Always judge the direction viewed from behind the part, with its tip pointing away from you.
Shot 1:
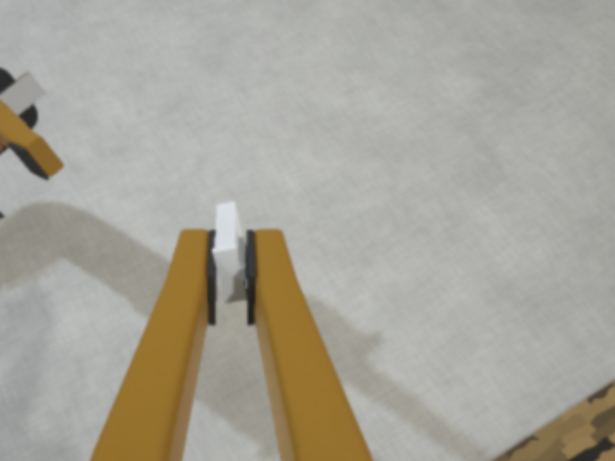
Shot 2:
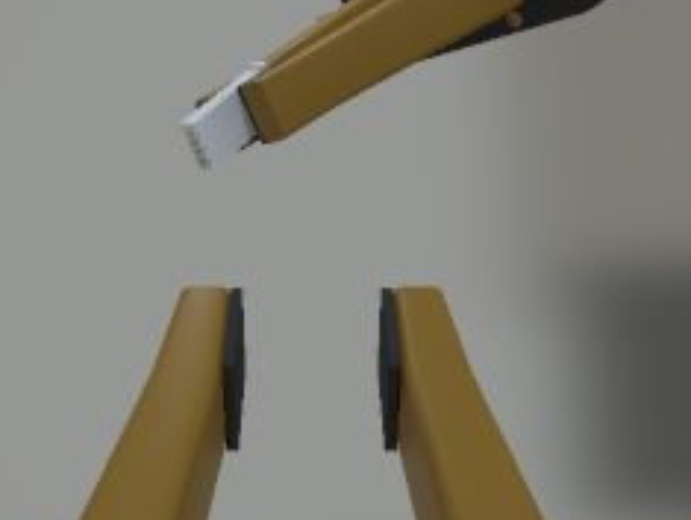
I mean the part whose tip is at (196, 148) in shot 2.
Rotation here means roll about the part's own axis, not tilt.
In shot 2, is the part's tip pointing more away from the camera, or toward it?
Toward

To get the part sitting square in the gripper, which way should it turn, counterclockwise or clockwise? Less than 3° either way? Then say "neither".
Clockwise
